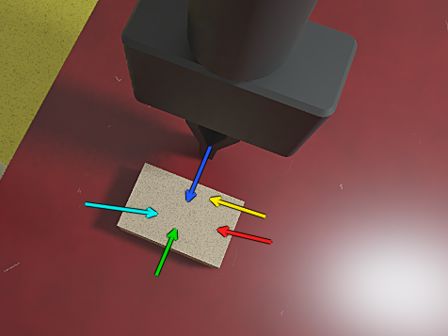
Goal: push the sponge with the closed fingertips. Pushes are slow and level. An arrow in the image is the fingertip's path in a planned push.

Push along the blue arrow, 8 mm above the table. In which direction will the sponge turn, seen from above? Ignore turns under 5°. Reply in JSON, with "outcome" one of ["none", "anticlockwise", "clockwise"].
{"outcome": "none"}
